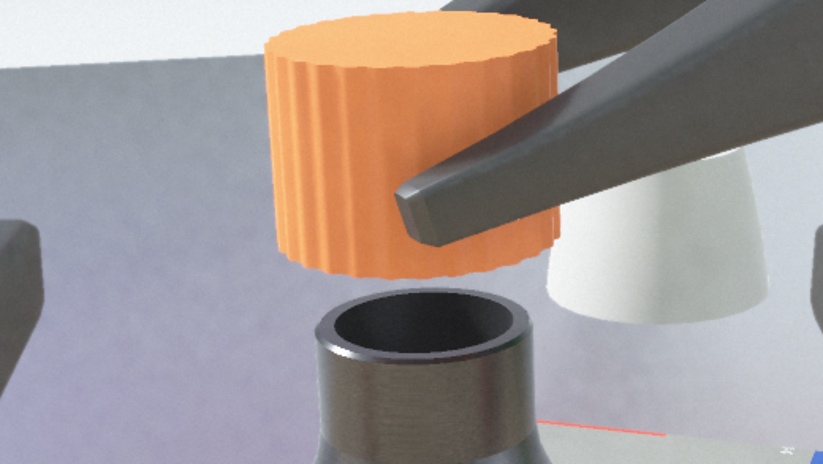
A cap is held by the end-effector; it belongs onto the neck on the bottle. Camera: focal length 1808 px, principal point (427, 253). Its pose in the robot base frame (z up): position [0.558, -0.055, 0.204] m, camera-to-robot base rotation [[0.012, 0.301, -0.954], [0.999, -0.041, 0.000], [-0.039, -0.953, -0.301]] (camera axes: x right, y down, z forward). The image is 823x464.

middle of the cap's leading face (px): (419, 234)
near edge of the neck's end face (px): (425, 358)
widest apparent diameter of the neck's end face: 210 px
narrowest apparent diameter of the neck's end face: 71 px
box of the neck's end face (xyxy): [319, 287, 529, 358]
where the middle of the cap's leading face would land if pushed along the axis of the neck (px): (424, 349)

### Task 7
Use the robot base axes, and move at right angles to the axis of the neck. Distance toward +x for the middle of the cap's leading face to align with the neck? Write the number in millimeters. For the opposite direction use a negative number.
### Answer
-10.9

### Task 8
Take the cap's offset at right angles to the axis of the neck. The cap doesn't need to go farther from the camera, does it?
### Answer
Yes, it does.

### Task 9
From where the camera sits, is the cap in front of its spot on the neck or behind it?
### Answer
in front

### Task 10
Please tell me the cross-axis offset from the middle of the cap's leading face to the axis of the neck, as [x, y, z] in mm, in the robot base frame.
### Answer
[-10.9, 0.1, 0.0]

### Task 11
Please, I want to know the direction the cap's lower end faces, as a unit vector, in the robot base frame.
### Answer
[0.00, 0.00, -1.00]

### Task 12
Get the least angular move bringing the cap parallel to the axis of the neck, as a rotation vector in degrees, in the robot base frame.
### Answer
[0, 0, 0]
